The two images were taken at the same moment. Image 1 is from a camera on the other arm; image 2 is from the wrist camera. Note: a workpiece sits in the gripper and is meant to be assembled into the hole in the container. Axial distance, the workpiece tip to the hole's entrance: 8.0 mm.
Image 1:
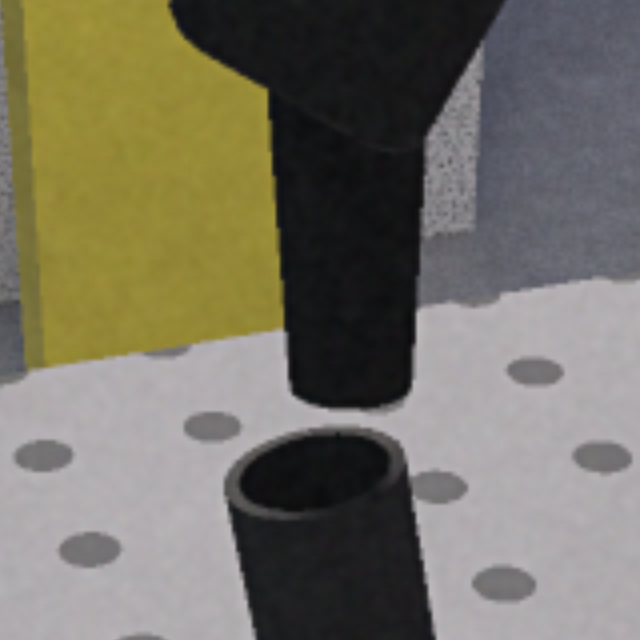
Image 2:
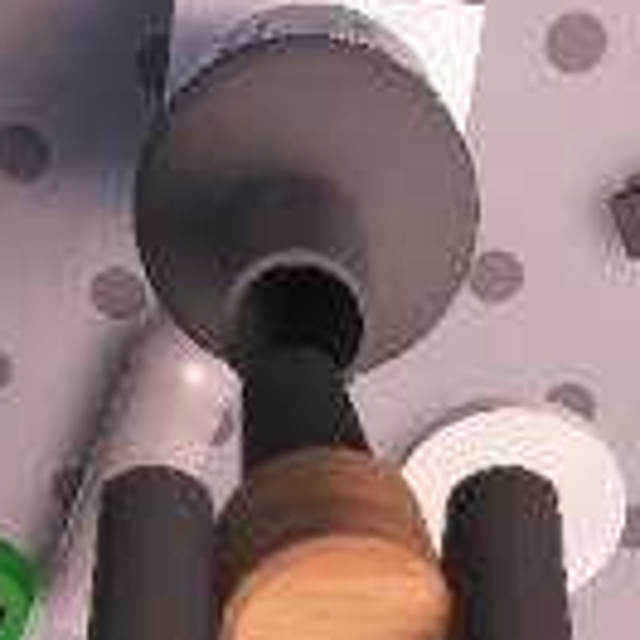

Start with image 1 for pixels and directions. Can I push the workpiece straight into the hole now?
Not yet. Swing the workpiece's rear end 9° left and 3° to the near side, pivoting on its tip. Shift the workpiece 4.3 mm left and 1.6 mm to the far side. Then push it straight in.
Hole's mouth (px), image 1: [314, 471]
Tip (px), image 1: [351, 385]
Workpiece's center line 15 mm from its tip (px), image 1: [349, 208]
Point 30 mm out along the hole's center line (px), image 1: [251, 134]
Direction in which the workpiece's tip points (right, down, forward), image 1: [0.03, 0.84, 0.54]
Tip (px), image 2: [292, 395]
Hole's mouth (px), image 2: [297, 328]
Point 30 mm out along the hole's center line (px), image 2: [290, 421]
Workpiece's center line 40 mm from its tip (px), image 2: [335, 620]
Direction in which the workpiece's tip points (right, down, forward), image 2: [-0.10, -0.48, 0.87]
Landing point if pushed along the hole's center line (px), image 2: [294, 372]
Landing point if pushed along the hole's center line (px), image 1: [365, 470]
